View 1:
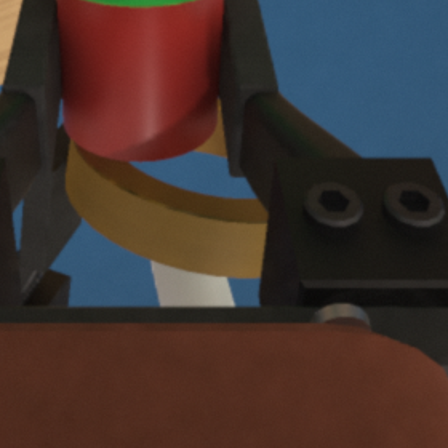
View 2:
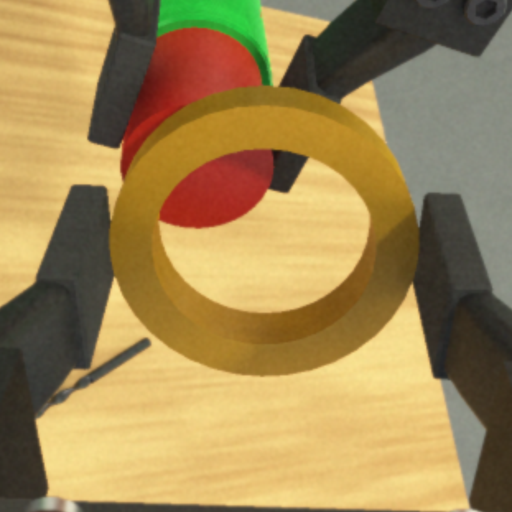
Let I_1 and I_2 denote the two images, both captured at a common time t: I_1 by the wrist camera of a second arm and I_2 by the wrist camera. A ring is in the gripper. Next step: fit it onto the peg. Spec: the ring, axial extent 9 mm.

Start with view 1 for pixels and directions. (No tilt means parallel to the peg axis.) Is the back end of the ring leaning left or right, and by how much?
Left, 8.1°
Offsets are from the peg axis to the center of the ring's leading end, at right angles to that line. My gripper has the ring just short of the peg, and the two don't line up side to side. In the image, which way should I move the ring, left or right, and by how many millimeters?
Left, 11.7 mm
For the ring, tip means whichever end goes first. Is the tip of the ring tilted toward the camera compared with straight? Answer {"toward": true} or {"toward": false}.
{"toward": false}
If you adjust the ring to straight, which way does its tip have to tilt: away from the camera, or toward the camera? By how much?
Toward the camera, 10.2 degrees
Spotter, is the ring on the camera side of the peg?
No
